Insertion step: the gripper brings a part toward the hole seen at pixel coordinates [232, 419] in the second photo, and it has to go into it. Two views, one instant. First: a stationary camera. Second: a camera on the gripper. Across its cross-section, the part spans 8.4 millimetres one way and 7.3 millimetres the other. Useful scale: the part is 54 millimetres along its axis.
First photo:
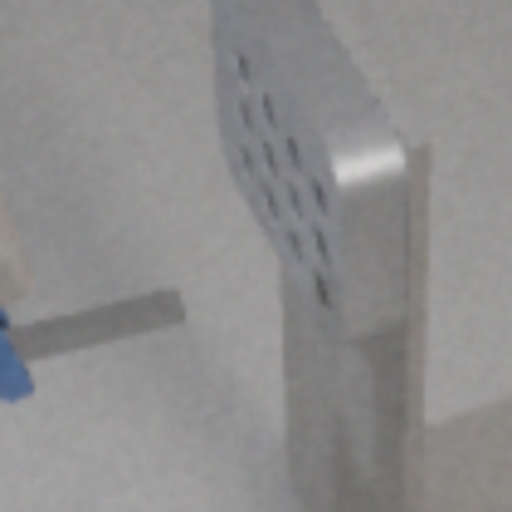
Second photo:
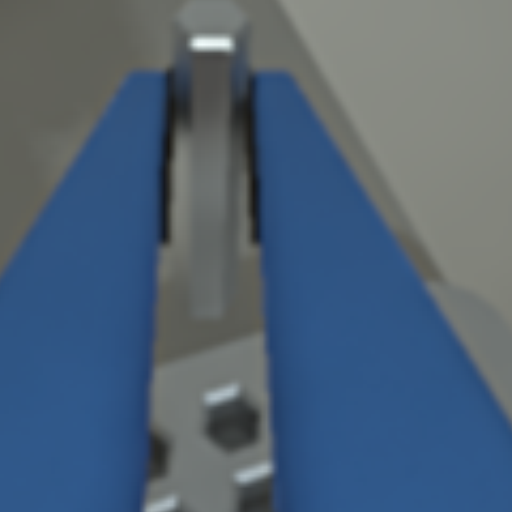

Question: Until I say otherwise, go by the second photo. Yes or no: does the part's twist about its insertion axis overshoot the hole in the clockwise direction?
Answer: Yes

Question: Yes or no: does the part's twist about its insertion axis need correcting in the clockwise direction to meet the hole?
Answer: No

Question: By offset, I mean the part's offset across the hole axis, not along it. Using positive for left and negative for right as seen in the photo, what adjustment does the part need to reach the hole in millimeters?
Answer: -4.1 mm

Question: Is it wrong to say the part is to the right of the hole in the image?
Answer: Yes

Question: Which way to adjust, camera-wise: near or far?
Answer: Near.

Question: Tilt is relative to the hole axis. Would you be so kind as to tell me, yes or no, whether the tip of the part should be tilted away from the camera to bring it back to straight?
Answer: No

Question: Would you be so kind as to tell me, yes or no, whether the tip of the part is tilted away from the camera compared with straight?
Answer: Yes

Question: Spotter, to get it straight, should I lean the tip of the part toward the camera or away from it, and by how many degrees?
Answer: Toward the camera, 3°
